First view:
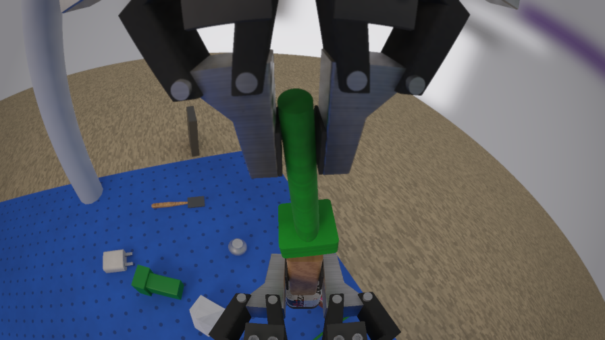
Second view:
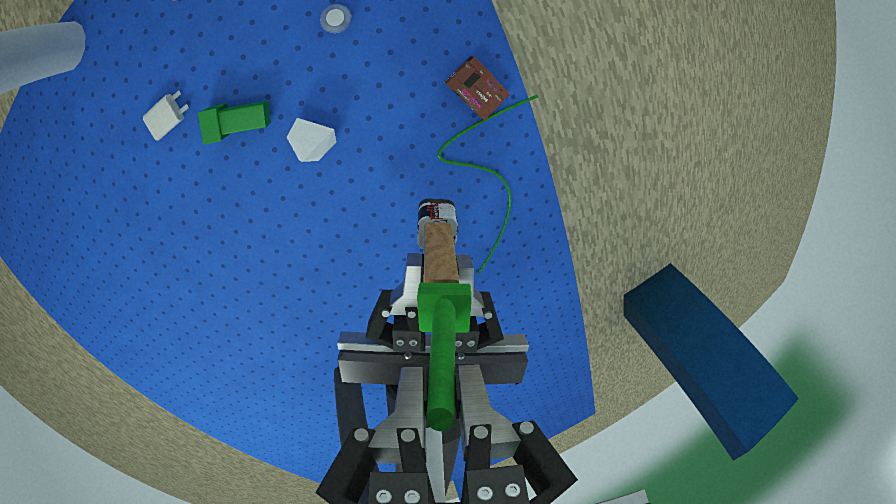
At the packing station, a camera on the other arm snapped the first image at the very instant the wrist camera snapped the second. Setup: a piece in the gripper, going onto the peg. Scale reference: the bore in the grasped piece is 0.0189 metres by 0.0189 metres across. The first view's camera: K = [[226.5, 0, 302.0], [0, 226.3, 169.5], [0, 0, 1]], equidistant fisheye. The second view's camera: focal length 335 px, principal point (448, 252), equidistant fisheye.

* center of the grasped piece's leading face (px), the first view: (307, 233)
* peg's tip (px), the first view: (304, 245)
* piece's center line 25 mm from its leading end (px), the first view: (304, 196)
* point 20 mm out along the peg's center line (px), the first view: (305, 222)
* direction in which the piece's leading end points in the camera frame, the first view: [0.07, 0.76, 0.65]
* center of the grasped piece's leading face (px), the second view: (444, 302)
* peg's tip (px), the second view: (441, 292)
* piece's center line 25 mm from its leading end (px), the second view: (443, 340)
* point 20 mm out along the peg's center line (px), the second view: (442, 321)
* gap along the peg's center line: 9 mm
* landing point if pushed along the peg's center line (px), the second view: (443, 290)
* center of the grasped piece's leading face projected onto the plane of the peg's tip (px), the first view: (307, 242)
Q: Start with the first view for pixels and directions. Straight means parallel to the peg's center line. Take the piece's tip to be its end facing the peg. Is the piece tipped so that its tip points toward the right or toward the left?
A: Its tip points toward the right.
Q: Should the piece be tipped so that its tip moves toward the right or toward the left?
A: Its tip should move toward the left.
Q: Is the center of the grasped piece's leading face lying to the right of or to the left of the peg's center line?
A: right
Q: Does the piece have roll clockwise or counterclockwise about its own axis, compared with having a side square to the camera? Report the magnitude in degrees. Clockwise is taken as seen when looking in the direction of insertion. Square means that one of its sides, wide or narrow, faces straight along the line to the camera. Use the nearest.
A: 1° counterclockwise
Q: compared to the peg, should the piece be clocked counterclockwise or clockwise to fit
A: clockwise
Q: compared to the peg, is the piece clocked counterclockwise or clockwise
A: counterclockwise
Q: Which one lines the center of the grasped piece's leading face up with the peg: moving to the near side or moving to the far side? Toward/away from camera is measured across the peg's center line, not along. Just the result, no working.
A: near side
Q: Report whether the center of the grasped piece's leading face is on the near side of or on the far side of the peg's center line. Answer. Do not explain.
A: far side
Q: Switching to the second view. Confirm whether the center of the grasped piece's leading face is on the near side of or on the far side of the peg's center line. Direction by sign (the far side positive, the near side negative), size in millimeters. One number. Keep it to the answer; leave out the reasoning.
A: -2
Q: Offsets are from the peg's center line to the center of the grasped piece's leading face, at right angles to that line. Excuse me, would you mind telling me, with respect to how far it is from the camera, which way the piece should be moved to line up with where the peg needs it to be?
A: Farther from the camera
